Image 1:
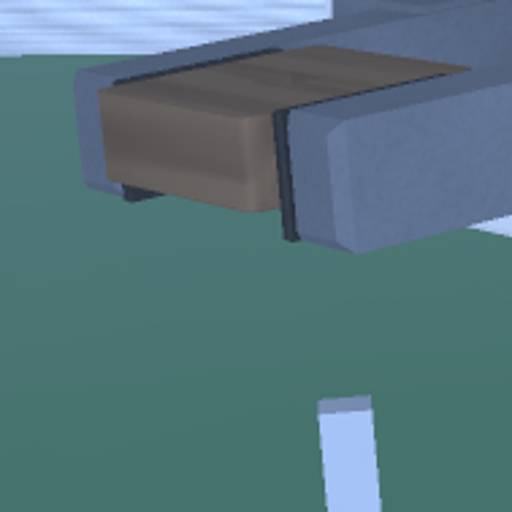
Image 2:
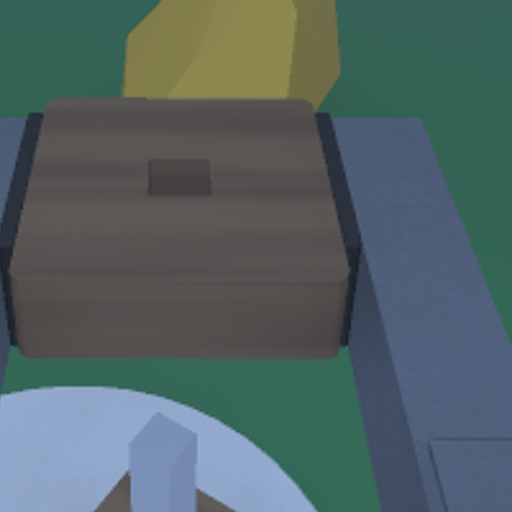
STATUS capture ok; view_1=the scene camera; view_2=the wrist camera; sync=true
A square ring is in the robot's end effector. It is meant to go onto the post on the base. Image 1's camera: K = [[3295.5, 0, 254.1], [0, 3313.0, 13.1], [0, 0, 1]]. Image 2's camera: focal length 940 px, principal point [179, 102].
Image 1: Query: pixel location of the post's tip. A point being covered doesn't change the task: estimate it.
[344, 405]
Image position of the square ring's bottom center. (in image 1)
[291, 170]
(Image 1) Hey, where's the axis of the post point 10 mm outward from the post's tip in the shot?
[336, 320]
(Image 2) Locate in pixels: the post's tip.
[162, 439]
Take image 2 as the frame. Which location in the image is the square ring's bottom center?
[179, 252]
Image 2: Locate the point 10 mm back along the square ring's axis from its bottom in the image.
[179, 181]
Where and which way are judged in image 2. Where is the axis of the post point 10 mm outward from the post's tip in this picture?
[162, 384]
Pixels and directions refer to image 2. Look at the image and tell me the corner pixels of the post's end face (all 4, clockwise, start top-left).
[157, 411], [196, 433], [169, 468], [128, 444]
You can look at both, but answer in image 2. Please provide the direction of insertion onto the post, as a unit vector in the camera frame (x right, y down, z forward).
[0.00, 0.85, 0.53]
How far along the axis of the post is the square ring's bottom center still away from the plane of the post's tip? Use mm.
28.1 mm
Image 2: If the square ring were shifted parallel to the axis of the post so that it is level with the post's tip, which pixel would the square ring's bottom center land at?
[179, 419]
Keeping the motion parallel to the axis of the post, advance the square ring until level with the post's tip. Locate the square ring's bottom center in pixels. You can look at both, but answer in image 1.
[313, 407]
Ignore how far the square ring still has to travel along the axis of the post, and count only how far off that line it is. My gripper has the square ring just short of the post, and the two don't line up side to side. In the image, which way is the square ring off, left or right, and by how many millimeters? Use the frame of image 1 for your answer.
Left, 3.6 mm
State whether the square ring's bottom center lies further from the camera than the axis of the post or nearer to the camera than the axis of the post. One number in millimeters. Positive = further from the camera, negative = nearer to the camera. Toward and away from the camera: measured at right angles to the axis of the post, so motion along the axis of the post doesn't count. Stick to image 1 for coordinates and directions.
0.0
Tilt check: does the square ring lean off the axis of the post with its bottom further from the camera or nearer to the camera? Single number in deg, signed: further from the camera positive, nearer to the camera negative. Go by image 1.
0
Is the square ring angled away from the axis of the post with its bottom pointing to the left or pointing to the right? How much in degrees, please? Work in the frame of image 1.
0°
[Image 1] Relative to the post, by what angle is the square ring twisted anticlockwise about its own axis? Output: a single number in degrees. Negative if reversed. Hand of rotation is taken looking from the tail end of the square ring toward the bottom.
34
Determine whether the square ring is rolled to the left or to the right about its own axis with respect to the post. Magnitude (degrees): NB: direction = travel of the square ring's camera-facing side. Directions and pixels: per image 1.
right, 34°
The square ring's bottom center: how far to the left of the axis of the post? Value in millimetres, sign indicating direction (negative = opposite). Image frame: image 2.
-2.1
